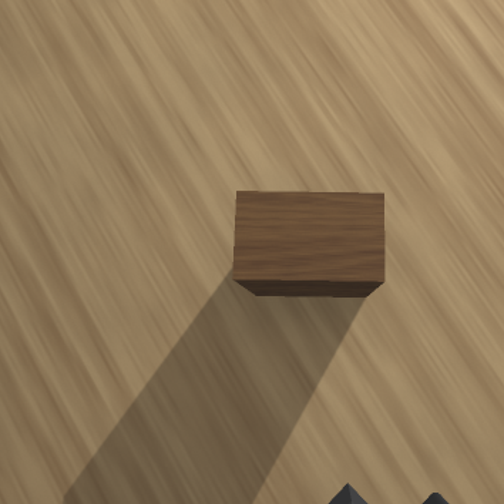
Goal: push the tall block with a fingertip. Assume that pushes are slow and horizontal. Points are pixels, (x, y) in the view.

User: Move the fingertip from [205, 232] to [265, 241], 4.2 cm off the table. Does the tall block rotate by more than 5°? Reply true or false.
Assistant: false
